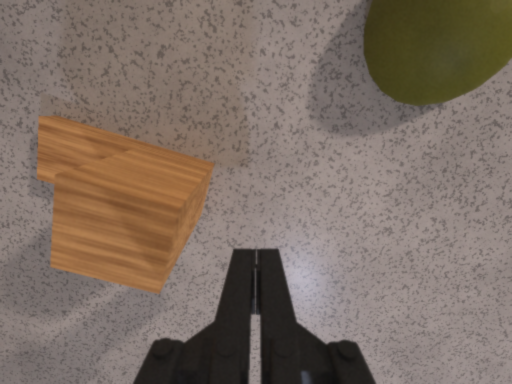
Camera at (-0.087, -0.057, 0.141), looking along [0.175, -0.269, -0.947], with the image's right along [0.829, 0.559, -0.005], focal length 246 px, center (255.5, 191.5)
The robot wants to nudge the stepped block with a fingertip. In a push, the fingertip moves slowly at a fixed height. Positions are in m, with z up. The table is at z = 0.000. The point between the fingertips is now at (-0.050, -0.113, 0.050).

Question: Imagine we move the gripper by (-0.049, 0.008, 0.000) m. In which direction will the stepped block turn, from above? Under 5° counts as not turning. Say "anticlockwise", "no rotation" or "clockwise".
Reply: anticlockwise

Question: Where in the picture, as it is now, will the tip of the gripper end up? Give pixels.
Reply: (165, 197)

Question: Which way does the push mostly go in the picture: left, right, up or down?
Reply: left
